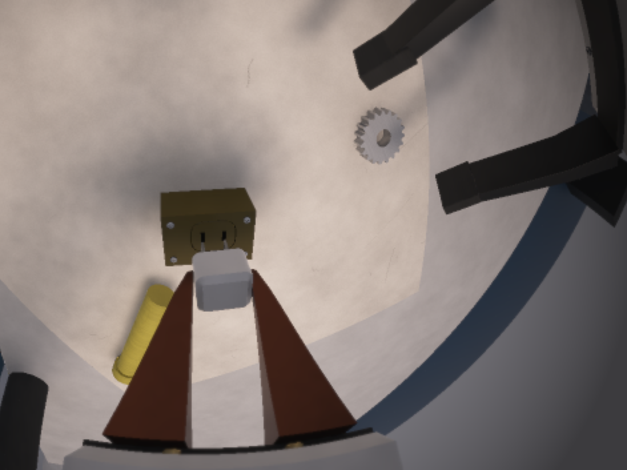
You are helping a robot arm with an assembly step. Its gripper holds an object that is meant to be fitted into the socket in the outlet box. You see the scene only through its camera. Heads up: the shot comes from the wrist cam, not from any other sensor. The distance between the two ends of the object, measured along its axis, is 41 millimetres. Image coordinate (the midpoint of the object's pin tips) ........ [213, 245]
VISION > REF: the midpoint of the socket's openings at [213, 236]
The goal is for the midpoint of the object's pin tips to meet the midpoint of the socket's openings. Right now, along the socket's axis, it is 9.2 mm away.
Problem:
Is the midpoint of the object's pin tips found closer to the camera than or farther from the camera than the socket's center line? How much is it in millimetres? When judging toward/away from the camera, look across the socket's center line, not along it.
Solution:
Closer, 0.7 mm
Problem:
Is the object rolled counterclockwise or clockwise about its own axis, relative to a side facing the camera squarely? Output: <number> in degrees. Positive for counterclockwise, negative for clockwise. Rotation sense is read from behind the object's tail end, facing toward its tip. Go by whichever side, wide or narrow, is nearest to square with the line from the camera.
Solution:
-9
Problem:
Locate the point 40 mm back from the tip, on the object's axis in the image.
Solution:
[225, 295]
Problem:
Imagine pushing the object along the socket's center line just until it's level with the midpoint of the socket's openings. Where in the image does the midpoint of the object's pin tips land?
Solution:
[211, 236]
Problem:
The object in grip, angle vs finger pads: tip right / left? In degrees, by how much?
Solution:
Left, 7 degrees
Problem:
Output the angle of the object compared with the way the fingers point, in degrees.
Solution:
8 degrees
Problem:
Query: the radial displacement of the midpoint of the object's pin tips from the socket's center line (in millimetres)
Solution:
1.3 mm
